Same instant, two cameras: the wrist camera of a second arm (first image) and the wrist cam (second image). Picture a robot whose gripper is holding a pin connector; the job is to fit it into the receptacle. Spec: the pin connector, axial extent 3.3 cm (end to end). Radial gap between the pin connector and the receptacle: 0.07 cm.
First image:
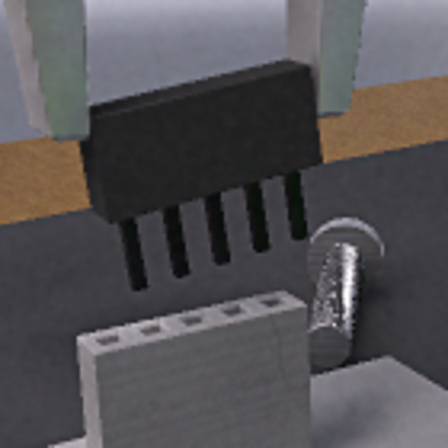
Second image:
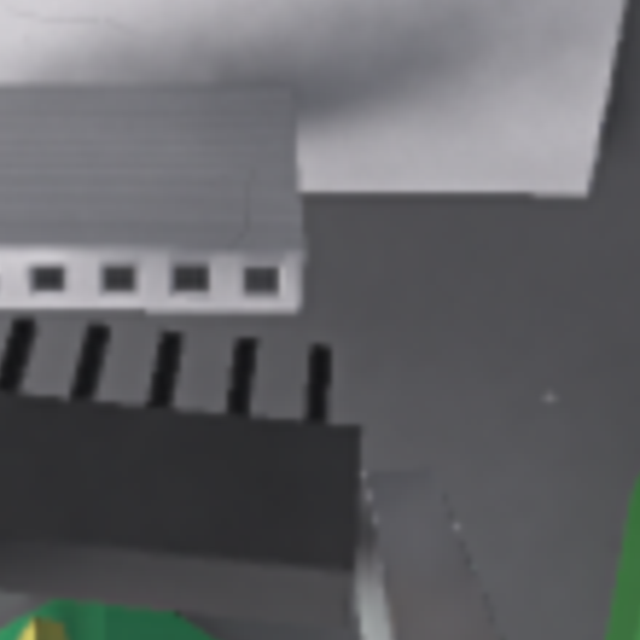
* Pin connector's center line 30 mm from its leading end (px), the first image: (196, 101)
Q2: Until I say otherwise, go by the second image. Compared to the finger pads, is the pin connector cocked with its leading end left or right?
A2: Right
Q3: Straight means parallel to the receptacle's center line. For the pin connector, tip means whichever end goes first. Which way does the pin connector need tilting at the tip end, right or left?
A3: Left
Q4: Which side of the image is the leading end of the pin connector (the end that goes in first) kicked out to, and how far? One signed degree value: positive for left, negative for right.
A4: -6°
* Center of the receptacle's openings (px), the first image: (195, 318)
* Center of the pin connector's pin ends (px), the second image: (172, 338)
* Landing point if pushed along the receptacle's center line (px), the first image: (225, 311)
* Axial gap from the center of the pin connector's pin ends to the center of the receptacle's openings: 10 mm
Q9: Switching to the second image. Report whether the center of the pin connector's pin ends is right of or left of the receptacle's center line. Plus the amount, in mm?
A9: Right, 6 mm
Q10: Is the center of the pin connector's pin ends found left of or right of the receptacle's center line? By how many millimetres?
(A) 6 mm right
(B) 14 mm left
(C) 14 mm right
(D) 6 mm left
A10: A
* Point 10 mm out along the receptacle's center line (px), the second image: (115, 342)
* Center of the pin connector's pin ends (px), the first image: (222, 262)
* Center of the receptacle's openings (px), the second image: (119, 281)
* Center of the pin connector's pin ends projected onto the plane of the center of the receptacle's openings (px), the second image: (173, 281)
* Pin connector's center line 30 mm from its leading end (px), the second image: (131, 558)
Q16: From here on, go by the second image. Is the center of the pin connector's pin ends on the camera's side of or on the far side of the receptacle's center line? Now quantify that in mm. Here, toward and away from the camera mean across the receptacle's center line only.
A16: 0 mm
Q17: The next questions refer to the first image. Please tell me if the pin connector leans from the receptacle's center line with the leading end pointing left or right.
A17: Right
